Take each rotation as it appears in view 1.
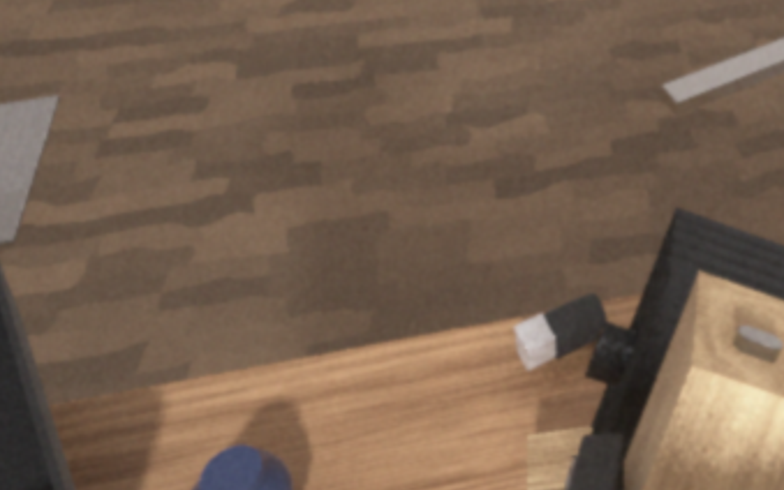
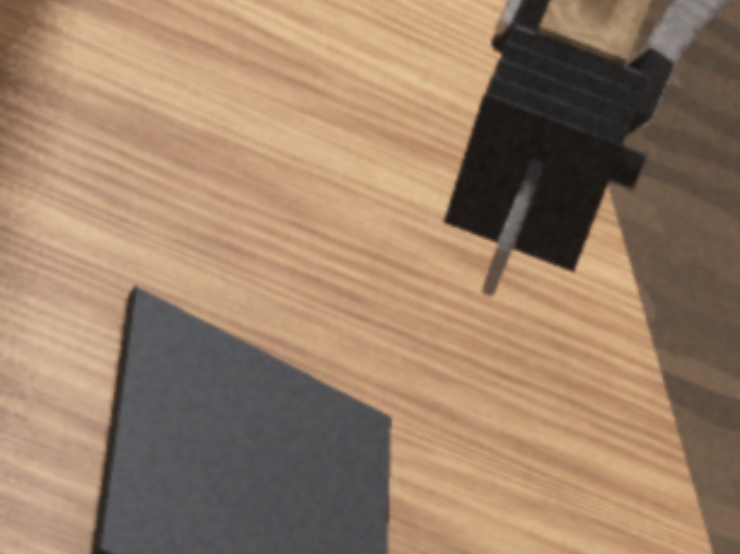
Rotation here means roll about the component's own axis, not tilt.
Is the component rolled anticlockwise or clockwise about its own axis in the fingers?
clockwise
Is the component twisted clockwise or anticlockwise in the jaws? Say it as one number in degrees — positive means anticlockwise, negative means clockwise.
-20
